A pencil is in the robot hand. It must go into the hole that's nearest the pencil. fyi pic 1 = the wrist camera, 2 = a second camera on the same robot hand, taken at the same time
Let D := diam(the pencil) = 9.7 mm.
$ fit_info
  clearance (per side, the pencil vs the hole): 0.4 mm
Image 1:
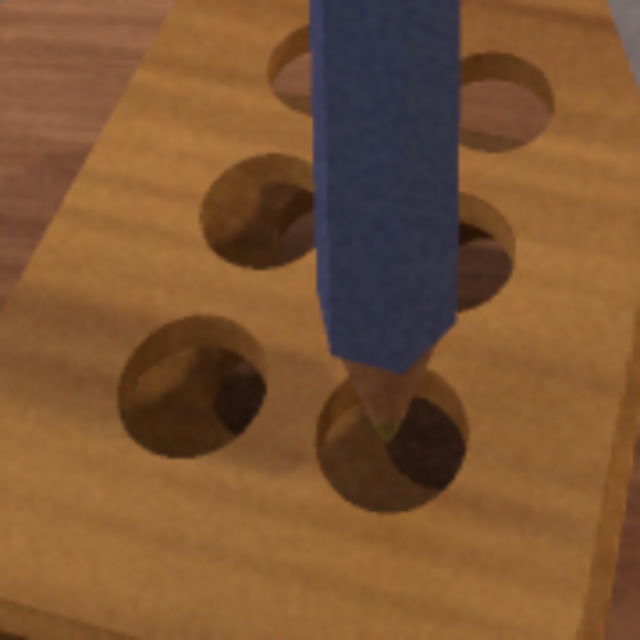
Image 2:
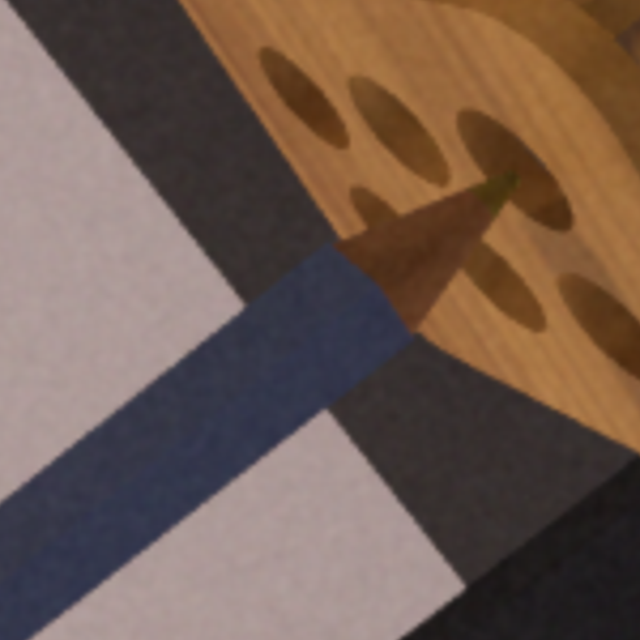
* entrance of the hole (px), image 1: x=392, y=434
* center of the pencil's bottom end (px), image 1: x=387, y=435
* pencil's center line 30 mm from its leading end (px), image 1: x=384, y=100
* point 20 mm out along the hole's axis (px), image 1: x=389, y=217
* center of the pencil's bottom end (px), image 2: x=515, y=176
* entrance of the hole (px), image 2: x=513, y=170
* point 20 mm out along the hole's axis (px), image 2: x=268, y=365
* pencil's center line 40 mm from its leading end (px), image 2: x=32, y=557
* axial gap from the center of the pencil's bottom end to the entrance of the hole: 0.2 mm
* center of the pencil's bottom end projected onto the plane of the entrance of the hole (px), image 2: x=517, y=174
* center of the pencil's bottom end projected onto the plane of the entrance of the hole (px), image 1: x=387, y=436
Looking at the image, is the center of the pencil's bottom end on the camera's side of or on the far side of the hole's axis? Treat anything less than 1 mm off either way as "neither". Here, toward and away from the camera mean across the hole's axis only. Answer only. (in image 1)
neither
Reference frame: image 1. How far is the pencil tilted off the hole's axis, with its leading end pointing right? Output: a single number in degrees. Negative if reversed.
0
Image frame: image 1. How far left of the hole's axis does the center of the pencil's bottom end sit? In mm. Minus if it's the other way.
0.4
